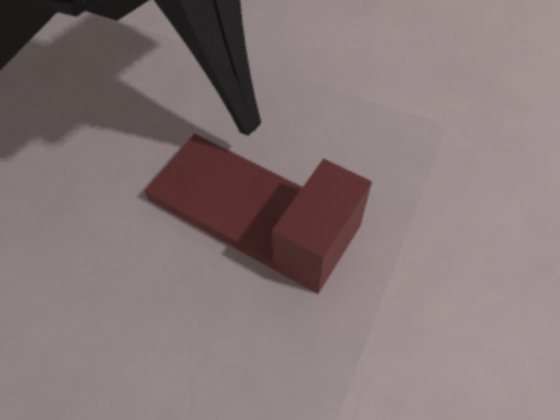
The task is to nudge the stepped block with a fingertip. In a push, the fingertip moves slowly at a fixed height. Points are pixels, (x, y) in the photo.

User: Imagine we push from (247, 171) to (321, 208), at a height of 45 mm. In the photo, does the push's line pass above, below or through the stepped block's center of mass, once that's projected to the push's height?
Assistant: Through it

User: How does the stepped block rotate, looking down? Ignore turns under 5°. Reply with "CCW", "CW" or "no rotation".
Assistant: no rotation
